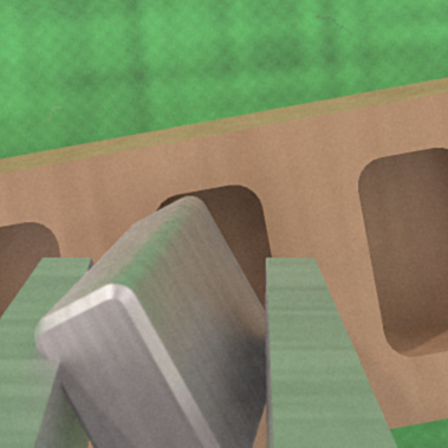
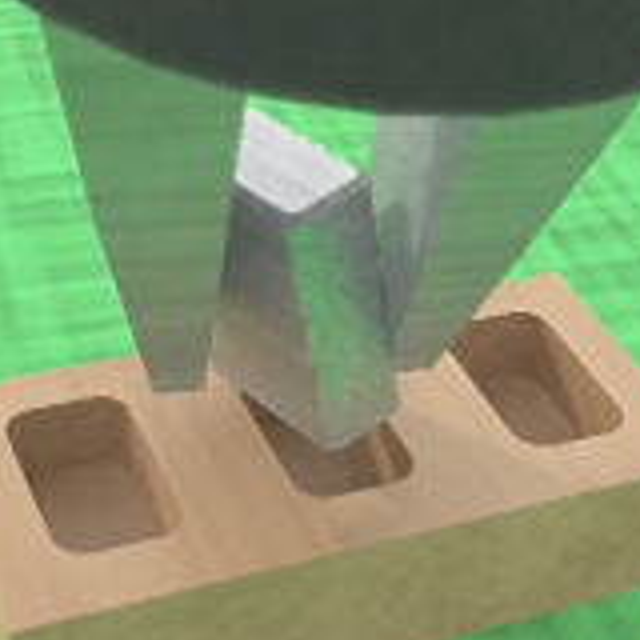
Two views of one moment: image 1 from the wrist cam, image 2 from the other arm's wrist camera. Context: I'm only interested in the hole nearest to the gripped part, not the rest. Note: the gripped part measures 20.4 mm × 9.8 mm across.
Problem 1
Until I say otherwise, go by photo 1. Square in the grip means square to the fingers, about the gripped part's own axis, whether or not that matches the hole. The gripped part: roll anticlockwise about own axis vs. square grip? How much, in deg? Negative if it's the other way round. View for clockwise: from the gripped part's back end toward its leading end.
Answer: 30

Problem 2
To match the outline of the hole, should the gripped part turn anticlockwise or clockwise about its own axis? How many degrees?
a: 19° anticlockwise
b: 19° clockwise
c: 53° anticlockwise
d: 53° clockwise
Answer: b

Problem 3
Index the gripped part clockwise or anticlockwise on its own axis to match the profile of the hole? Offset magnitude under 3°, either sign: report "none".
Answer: clockwise

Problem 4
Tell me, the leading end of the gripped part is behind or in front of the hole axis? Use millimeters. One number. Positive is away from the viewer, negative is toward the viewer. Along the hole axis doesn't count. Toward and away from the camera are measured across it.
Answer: -1

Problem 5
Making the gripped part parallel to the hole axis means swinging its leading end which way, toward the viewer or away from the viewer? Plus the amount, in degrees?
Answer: 6° away

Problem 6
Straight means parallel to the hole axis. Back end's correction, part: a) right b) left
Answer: a

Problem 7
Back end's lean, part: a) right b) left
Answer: b
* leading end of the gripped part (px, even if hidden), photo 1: [206, 288]
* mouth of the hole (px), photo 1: [221, 289]
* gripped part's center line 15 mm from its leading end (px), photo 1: [172, 346]
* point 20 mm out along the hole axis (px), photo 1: [216, 353]
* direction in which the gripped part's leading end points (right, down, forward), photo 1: [0.17, -0.09, 0.98]
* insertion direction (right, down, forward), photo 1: [0.00, -0.01, 1.00]
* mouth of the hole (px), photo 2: [321, 421]
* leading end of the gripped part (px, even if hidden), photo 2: [304, 388]
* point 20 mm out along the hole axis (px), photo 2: [325, 250]
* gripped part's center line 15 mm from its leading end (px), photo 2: [281, 270]
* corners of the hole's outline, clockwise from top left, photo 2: [224, 370], [337, 347], [425, 475], [304, 504]
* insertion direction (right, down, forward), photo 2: [-0.06, 0.75, 0.66]
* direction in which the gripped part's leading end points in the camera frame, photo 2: [0.09, 0.67, 0.74]
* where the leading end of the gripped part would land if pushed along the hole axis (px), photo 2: [304, 416]
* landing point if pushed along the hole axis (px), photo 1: [207, 279]
